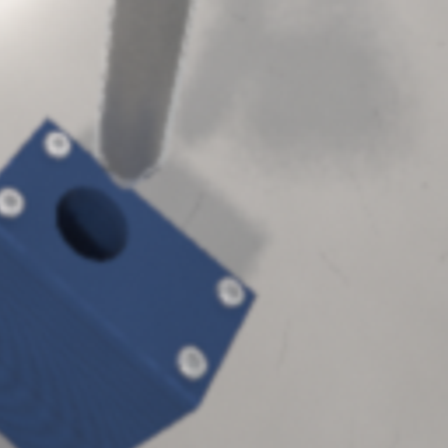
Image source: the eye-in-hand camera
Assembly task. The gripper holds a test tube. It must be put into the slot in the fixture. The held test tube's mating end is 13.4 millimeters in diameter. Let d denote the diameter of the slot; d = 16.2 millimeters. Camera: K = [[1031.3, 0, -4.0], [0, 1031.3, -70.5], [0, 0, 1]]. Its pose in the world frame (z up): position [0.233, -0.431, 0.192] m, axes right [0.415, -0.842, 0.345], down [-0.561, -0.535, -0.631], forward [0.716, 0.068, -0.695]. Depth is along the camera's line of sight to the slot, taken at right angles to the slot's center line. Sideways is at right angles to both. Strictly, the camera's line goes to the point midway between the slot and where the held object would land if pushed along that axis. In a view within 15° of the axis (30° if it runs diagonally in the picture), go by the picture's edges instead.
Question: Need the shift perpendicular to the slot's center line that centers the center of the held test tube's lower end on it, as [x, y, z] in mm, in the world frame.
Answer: [-1.0, -0.7, 0.0]
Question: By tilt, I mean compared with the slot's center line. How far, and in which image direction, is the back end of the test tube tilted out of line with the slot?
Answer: 16° to the left
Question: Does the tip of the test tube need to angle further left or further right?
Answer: Further left
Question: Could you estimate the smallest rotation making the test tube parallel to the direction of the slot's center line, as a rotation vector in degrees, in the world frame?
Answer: [19, 8, 0]
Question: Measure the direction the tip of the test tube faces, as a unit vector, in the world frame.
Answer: [0.14, -0.33, -0.93]
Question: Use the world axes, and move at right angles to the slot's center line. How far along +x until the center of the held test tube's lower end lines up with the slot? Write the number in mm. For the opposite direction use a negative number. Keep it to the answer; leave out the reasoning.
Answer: -1
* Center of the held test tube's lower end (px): [124, 181]
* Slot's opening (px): [92, 223]
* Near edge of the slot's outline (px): [69, 247]
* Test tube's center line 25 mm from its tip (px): [136, 108]
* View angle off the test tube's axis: 30 degrees
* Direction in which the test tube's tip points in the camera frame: [0.01, 0.68, 0.73]
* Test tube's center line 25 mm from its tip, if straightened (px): [186, 115]
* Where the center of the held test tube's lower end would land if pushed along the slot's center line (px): [90, 217]
